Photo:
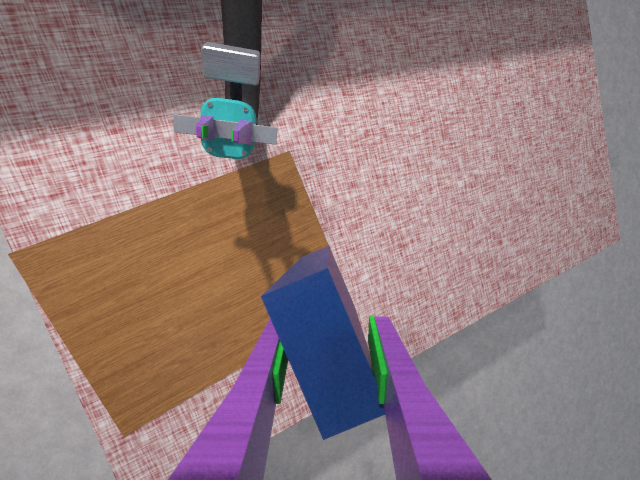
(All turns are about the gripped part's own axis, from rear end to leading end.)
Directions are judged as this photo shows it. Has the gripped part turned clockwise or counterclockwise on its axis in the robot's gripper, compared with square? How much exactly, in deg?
counterclockwise, 23°
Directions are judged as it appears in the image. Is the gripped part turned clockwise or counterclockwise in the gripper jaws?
counterclockwise
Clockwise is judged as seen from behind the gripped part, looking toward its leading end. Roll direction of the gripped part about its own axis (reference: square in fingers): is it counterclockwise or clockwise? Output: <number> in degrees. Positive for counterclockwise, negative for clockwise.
23
